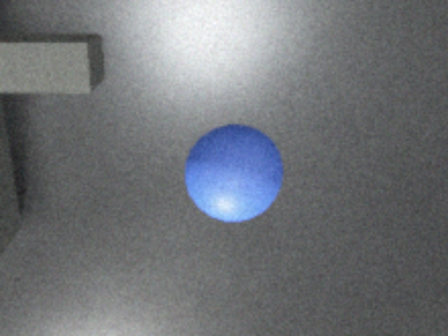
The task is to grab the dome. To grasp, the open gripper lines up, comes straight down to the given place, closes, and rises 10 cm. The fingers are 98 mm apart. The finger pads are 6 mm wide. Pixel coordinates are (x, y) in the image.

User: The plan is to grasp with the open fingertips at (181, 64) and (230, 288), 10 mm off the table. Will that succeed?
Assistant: No.
